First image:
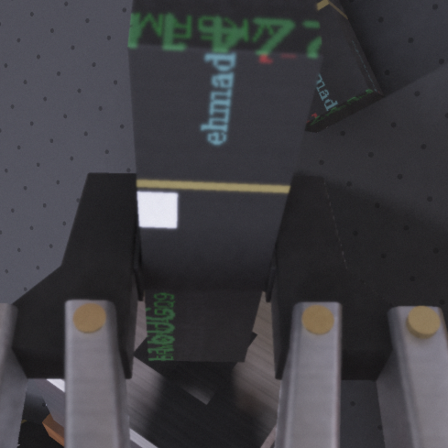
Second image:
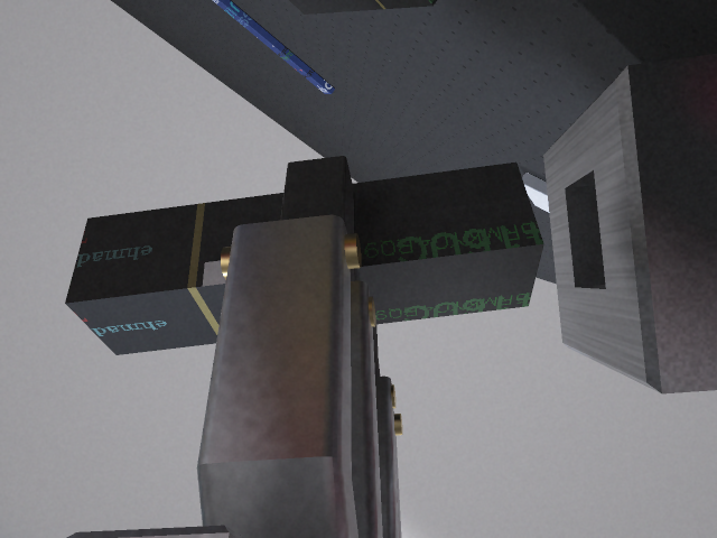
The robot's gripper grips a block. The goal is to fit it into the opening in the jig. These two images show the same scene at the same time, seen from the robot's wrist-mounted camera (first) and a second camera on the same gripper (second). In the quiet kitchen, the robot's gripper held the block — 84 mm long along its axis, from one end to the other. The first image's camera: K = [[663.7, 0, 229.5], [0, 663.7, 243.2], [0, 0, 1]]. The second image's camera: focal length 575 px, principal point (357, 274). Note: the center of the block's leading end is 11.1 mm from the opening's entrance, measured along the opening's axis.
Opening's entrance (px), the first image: (195, 344)
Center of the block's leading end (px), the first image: (197, 318)
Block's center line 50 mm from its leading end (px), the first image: (209, 176)
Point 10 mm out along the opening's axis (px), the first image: (195, 323)
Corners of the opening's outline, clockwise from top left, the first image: (185, 290), (257, 334), (206, 404), (131, 354)
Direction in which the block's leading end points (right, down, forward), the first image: [-0.08, 0.53, 0.85]
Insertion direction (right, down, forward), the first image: [-0.04, 0.58, 0.82]
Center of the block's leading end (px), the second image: (523, 235)
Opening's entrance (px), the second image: (583, 234)
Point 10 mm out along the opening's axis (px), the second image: (529, 239)
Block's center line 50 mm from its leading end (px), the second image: (267, 267)
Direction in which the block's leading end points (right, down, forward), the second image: [0.99, -0.12, -0.05]
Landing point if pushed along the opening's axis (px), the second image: (583, 229)
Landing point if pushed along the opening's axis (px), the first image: (197, 341)
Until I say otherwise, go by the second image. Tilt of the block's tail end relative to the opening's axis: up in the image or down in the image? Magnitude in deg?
Down, 1 degree
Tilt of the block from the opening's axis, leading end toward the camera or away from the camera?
Away
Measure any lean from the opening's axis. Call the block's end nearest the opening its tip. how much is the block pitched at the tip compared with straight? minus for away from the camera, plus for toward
-4°
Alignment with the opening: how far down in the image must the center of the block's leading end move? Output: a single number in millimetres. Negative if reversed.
0.9
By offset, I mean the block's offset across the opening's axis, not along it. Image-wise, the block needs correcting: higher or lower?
Lower
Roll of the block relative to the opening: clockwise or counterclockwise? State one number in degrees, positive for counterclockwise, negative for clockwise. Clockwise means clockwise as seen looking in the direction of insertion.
35
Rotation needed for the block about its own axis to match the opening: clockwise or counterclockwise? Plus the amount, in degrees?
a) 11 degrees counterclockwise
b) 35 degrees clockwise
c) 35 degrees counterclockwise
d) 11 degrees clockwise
b
